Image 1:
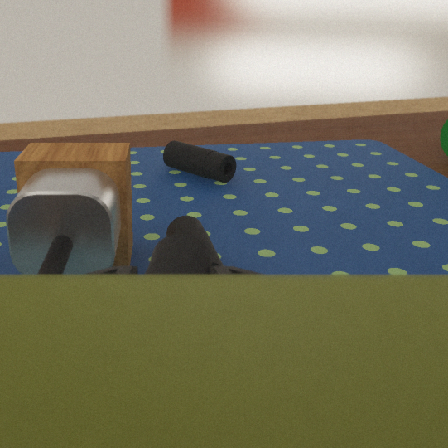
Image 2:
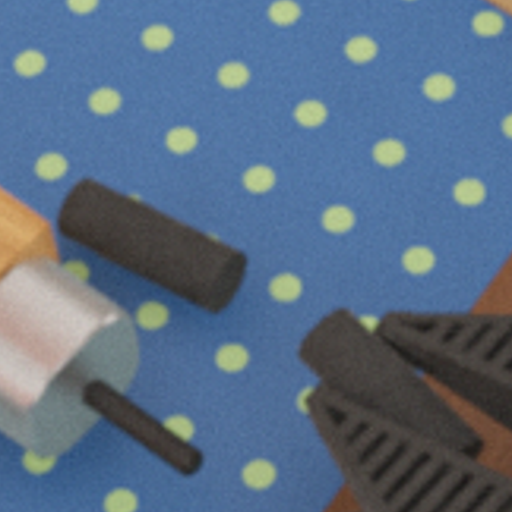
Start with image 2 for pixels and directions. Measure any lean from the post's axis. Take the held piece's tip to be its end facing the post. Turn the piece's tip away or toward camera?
away
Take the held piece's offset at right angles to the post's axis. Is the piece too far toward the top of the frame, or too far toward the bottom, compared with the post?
Too far toward the top
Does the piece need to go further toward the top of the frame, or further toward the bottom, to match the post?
Further toward the bottom
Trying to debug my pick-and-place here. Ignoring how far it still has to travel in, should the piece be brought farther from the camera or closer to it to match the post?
Closer
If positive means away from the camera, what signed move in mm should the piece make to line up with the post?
-2.2 mm
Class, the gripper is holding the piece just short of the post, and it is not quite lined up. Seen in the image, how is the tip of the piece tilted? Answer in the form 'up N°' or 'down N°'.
up 9°
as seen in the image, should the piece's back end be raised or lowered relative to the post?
it should be raised.
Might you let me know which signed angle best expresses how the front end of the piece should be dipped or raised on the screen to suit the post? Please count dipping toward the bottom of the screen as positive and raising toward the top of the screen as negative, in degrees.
+9°
